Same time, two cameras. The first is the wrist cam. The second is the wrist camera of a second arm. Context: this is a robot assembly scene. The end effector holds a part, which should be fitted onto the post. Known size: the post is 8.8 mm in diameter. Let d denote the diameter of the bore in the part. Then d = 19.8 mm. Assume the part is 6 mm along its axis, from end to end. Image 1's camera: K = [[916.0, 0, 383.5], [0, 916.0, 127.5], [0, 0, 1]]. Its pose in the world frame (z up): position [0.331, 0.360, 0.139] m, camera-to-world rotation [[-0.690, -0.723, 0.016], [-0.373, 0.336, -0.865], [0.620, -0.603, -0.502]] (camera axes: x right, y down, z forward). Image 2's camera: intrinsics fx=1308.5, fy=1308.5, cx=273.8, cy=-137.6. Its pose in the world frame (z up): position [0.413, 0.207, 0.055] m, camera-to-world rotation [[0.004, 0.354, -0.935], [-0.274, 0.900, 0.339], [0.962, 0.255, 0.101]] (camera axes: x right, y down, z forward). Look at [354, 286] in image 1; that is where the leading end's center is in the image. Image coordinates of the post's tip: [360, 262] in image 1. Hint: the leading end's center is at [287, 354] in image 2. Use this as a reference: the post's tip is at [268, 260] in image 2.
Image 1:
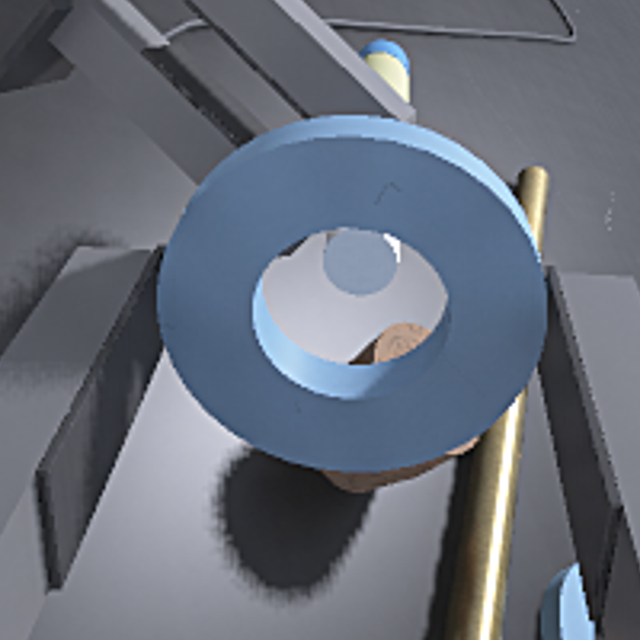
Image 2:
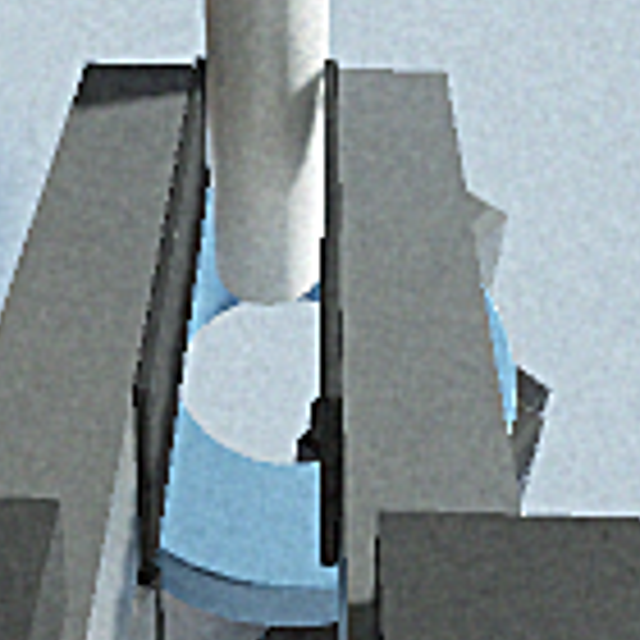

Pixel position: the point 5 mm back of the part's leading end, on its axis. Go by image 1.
[351, 312]
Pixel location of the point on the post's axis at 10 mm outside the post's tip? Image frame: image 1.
[355, 304]
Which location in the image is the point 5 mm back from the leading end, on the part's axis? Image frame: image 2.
[284, 387]
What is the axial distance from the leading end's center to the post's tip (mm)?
10.2
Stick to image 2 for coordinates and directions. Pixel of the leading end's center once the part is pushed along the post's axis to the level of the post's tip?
[287, 276]
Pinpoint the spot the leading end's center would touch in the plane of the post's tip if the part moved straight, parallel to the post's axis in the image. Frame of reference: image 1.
[359, 244]
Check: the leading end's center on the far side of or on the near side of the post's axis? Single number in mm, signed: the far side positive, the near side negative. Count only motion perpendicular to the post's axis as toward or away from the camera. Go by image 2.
-1.6
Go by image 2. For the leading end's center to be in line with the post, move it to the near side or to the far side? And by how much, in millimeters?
1.6 mm to the far side
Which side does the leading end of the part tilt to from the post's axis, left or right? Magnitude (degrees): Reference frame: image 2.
2° right
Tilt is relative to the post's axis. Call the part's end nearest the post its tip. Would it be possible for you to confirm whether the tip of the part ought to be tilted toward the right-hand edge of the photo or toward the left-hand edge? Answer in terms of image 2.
It ought to be tilted toward the left-hand edge.
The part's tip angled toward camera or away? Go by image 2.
toward
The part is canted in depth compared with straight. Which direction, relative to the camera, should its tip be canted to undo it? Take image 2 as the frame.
Away from the camera
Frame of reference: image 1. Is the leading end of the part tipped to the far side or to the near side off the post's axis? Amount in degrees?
3° to the near side
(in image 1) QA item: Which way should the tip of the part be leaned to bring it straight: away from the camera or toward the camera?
The tip should be leaned 3° away from the camera.
